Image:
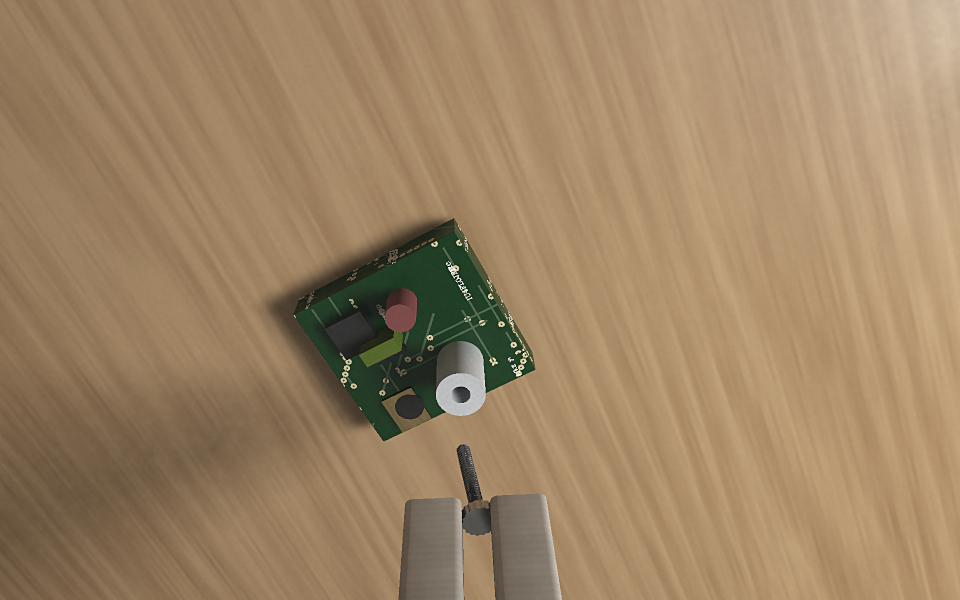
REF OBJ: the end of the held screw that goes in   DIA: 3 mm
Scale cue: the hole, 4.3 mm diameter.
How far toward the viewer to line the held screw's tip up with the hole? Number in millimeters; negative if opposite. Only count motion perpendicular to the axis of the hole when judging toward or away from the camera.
7
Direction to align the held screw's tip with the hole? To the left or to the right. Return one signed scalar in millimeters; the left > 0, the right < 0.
0
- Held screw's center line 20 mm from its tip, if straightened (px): [464, 510]
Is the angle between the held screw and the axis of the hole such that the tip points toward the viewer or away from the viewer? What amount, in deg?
Toward, 4°
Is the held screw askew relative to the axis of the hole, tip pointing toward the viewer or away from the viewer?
Toward
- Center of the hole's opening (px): [460, 394]
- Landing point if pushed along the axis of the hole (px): [462, 423]
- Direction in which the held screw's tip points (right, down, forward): [-0.16, -0.49, 0.86]
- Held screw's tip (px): [463, 449]
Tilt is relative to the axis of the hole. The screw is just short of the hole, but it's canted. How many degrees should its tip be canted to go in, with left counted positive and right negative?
-8°
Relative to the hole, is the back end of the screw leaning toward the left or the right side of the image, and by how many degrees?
Toward the right side, 8 degrees
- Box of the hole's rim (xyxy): [451, 386, 470, 403]
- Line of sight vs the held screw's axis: 40°
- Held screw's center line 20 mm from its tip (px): [478, 514]
